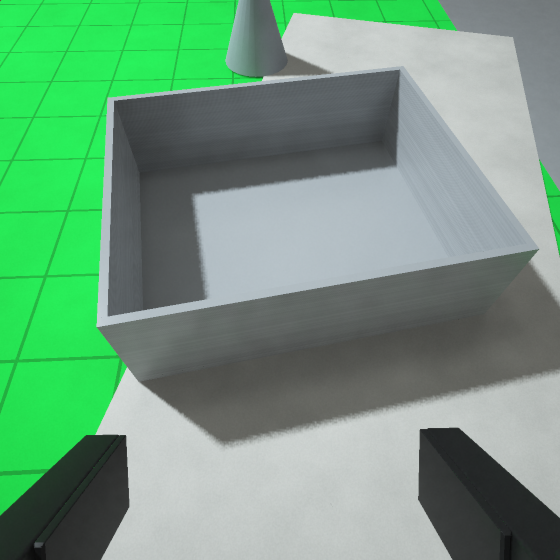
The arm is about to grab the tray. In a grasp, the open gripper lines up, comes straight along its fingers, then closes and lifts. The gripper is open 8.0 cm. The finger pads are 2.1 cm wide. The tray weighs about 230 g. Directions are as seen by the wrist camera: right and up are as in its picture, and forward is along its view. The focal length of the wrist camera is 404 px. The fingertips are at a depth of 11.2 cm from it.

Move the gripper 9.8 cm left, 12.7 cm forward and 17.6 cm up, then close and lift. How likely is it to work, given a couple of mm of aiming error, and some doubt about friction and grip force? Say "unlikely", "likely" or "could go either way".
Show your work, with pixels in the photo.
Open fingertips: (43, 69) and (180, 68)
Their height above the table: 7.5 cm
Way in: clear.
Between the pads: nothing. They close 1.3 cm short of it.
Answer: unlikely

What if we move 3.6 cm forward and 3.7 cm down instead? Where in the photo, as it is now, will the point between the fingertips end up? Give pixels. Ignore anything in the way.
(275, 523)

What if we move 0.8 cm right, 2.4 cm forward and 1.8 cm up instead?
(298, 382)

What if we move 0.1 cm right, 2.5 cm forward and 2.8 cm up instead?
(277, 351)

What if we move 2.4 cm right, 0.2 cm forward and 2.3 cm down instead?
(361, 546)
